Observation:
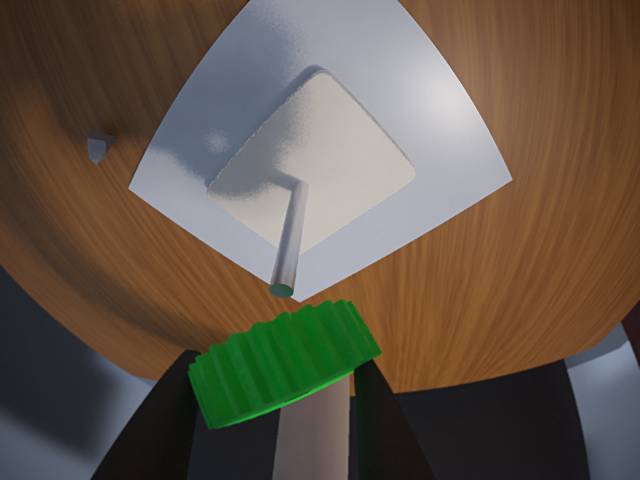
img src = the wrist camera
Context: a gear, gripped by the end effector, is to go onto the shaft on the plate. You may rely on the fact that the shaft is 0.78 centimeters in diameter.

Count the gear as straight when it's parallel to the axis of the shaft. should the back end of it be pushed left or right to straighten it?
left

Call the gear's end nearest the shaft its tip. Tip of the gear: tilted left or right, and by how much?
Left by 32.1°
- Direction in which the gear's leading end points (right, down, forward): [-0.45, -0.76, 0.47]
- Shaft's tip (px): (281, 291)

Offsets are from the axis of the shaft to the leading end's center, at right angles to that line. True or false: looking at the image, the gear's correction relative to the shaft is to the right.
False

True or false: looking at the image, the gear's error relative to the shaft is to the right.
True
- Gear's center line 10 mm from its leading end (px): (290, 379)
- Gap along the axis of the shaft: 19.6 mm
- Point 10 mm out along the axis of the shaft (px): (276, 318)
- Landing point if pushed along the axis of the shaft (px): (284, 289)
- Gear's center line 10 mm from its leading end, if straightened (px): (269, 380)

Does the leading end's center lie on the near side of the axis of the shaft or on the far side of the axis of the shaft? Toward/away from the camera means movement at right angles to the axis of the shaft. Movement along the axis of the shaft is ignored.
Near side

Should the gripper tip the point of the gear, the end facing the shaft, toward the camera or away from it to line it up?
Away from it

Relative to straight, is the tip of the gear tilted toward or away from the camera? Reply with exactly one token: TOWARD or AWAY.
TOWARD
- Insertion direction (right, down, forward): [0.06, -0.69, 0.72]
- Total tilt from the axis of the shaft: 32.9°
